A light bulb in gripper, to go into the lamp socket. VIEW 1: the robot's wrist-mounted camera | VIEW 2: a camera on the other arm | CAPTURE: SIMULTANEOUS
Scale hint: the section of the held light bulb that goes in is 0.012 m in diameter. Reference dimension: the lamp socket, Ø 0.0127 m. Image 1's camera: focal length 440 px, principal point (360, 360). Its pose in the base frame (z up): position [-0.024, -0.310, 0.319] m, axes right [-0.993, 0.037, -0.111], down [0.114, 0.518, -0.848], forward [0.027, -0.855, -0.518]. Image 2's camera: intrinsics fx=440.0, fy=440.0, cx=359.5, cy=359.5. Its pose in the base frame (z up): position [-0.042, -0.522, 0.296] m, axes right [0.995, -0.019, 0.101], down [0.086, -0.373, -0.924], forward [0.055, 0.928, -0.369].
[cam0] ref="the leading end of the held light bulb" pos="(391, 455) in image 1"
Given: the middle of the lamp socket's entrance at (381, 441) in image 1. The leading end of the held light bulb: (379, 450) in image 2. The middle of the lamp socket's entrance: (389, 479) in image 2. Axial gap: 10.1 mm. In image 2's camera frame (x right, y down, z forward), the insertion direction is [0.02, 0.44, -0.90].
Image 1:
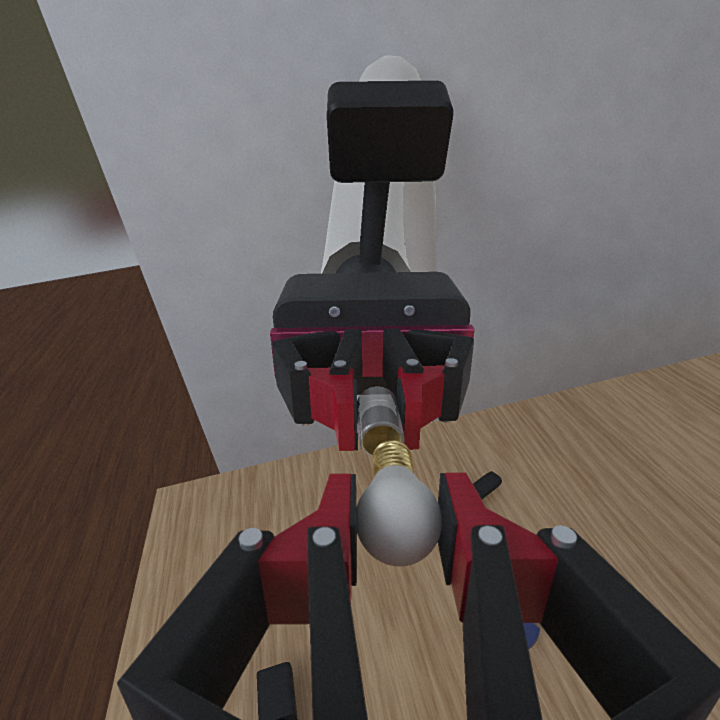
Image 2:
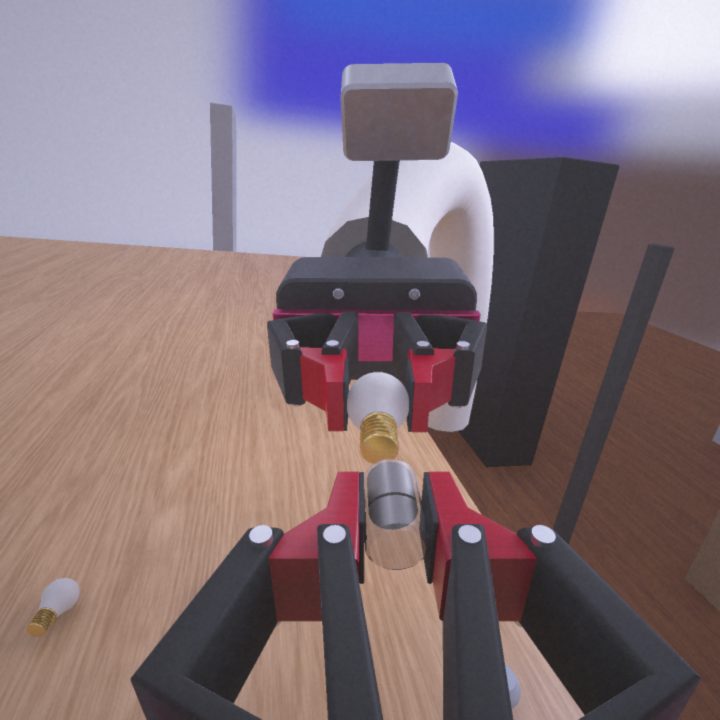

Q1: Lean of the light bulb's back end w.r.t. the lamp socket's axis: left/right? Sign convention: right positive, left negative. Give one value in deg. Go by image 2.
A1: +2

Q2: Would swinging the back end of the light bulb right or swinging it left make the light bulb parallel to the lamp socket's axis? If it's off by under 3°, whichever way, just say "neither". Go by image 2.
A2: neither

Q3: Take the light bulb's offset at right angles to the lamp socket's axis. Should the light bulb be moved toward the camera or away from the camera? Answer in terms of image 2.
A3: away from the camera
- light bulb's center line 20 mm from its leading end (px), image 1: (396, 502)
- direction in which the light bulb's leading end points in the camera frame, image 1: [0.00, -0.44, 0.90]
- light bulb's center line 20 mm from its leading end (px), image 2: (378, 412)
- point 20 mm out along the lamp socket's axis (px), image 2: (384, 436)
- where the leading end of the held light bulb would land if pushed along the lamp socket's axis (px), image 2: (381, 473)
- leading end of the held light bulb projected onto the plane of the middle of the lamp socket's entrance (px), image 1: (388, 435)

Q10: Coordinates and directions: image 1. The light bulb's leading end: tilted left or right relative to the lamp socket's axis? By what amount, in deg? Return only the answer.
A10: 2° right
